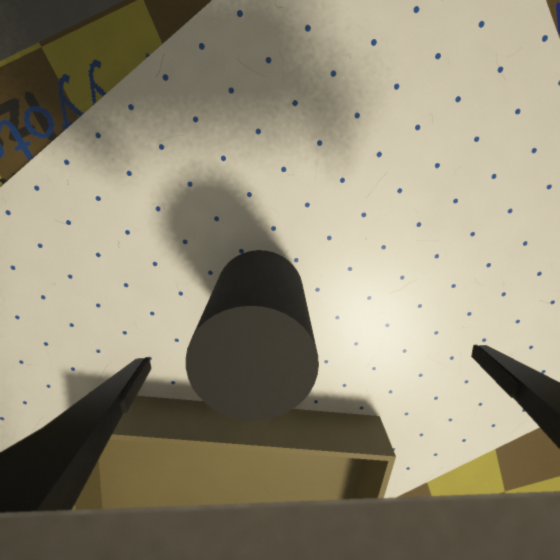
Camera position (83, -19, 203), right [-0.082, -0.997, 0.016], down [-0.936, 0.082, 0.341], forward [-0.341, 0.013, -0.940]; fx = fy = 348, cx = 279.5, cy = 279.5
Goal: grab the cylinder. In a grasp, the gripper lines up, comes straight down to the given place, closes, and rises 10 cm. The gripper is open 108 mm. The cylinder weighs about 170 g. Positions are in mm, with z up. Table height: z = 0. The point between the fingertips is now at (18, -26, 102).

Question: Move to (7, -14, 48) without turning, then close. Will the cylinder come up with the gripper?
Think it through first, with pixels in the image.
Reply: Open fingertips: (167, 322) and (385, 313)
Their height above the table: 48 mm
Way in: clear.
The fingers overlap it by 34 mm from their tips.
Width at the pads: 53 mm
Once gripped, the pads press on it about 10° from head-on.
Weight: about 170 g
Center of mass: (257, 321), 5 mm horizontally from the middle of where it's gripped
The pads can hold that.
Answer: Yes.

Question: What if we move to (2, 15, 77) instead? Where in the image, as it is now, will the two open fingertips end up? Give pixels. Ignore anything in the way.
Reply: (82, 369) and (338, 359)
